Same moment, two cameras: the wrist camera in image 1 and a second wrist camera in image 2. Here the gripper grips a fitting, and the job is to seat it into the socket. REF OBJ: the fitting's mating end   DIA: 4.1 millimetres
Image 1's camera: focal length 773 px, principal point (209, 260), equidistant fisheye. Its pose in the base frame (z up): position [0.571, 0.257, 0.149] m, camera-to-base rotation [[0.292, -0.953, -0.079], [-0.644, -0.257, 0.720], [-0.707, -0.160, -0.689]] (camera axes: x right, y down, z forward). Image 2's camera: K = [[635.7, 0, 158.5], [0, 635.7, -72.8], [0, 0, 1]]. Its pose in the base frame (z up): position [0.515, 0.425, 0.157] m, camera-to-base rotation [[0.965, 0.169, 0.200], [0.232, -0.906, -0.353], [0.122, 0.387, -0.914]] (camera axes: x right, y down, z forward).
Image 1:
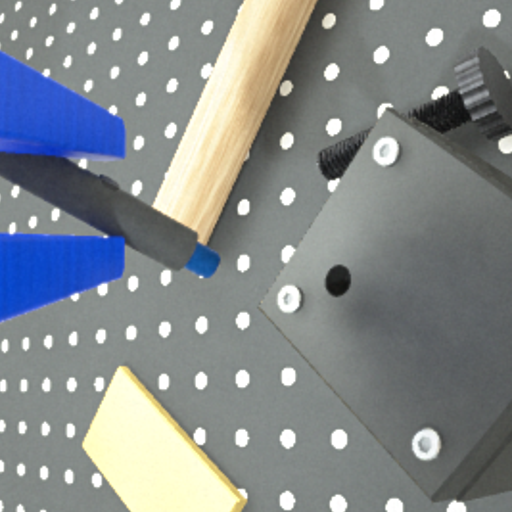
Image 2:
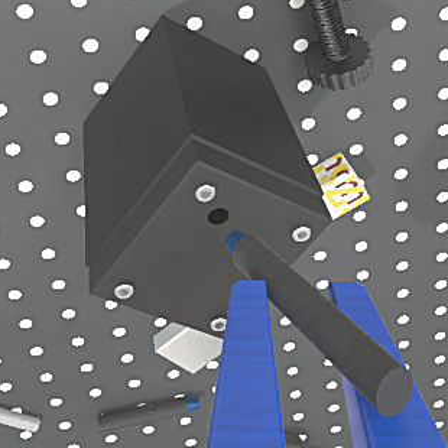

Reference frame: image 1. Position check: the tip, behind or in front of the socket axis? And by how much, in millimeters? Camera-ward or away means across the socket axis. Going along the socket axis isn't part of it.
10.5 mm behind
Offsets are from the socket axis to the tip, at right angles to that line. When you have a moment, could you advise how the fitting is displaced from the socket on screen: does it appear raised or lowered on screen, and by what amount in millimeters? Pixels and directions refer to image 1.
Lowered, 2.0 mm
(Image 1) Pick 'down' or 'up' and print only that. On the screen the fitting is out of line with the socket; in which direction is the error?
down
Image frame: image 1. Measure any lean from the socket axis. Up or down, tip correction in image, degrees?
Up 15°
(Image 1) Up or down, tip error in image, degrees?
Down 15°
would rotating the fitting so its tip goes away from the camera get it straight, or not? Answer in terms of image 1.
yes
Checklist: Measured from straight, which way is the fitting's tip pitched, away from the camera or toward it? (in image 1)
The tip is pitched 21° toward the camera.
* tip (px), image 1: (212, 266)
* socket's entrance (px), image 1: (337, 280)
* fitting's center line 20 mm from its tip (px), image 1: (89, 198)
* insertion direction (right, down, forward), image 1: [0.71, 0.16, 0.69]
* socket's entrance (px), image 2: (218, 216)
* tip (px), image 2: (234, 239)
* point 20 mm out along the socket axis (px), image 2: (240, 303)
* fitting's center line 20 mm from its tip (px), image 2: (300, 302)
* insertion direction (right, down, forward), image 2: [-0.12, -0.39, 0.91]
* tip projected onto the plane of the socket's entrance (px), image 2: (217, 178)
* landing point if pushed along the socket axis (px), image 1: (281, 281)
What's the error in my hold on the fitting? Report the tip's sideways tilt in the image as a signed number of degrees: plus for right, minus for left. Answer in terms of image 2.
-22°
